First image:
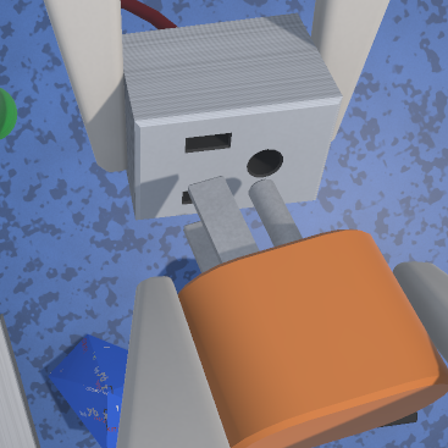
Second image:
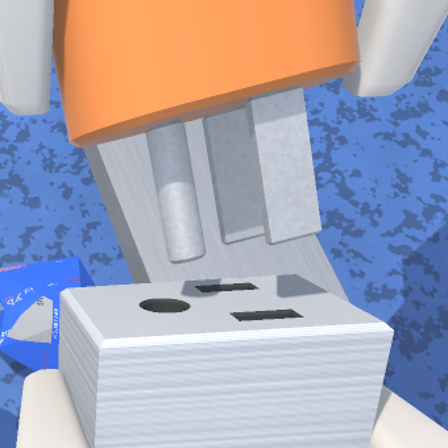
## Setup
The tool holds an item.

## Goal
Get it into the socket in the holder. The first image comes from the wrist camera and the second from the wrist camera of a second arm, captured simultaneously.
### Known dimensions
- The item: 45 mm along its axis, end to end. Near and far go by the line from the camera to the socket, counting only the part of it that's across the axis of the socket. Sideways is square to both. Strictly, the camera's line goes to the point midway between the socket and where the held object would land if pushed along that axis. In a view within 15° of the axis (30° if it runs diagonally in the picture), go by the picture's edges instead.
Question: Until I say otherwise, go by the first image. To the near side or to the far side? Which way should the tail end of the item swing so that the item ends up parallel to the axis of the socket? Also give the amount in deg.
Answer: near side, 15°
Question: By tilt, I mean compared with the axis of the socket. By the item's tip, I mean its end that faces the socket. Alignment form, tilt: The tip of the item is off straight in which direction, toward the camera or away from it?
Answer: The tip is off straight by 15° toward the camera.
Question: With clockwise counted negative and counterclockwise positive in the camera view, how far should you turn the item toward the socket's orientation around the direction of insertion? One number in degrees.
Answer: -3°
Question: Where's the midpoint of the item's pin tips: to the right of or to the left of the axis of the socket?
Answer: left
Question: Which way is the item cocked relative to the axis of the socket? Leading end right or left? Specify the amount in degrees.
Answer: left, 6°
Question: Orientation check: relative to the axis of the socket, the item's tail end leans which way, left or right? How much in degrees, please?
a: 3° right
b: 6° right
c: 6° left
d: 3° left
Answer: b
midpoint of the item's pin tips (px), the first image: (228,195)
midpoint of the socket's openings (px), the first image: (233,167)
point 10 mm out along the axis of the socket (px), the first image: (245,203)
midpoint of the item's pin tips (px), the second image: (230,249)
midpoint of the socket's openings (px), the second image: (207,302)
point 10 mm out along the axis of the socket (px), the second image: (215,229)
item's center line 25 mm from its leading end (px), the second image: (199,51)
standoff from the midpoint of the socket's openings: 7 mm
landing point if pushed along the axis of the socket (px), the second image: (224,301)
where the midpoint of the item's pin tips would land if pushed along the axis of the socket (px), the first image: (220,169)
